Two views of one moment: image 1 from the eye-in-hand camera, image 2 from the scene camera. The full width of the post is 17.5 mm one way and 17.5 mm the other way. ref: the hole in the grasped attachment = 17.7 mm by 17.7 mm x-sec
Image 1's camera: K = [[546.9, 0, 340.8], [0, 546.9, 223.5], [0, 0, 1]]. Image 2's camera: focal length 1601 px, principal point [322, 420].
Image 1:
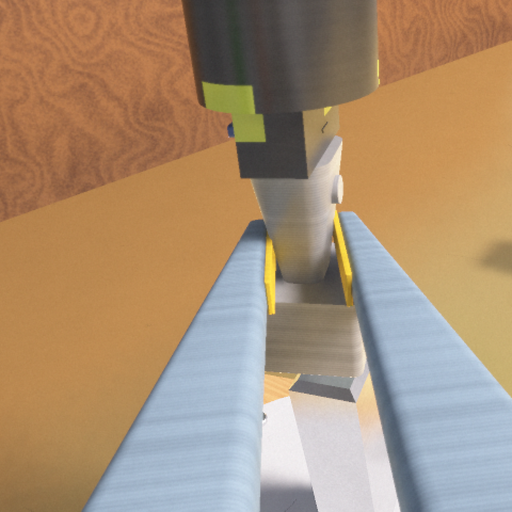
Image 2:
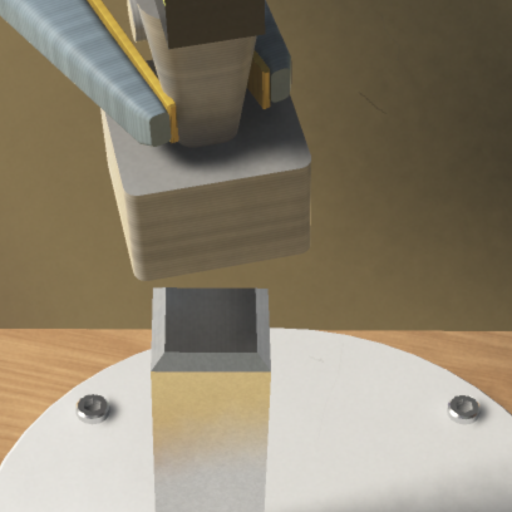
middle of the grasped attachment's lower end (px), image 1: [313, 336]
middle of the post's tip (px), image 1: [333, 364]
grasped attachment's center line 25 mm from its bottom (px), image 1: [304, 235]
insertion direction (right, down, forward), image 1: [0.13, 0.87, 0.48]
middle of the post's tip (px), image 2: [210, 319]
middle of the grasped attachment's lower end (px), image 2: [207, 204]
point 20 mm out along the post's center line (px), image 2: [211, 217]
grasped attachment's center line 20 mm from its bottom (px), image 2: [200, 100]
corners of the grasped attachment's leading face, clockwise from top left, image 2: [106, 157], [273, 130], [313, 253], [136, 284]
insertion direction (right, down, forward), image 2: [-0.06, 0.66, 0.75]
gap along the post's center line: 16 mm
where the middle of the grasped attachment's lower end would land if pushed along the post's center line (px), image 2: [207, 283]
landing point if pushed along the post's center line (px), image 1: [323, 387]
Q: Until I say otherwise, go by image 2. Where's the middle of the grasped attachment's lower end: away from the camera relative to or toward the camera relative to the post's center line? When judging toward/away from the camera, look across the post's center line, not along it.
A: away
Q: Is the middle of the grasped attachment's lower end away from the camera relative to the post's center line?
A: yes
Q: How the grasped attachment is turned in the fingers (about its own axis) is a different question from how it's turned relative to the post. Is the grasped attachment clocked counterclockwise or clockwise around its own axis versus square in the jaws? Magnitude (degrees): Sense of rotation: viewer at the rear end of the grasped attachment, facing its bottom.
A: 15° clockwise
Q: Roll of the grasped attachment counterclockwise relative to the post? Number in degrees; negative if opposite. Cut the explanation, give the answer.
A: 11
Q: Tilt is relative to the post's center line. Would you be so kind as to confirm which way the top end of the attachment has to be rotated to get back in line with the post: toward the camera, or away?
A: Away
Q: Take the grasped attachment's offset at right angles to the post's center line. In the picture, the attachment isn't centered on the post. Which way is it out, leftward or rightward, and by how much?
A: Leftward, 1 mm
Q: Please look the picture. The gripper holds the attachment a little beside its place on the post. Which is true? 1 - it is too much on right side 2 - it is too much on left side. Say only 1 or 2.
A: 2
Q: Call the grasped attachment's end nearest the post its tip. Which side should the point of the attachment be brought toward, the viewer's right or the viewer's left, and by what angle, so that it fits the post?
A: The viewer's left, 3°
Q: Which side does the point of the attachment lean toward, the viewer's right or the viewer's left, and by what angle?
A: The viewer's right, 3°
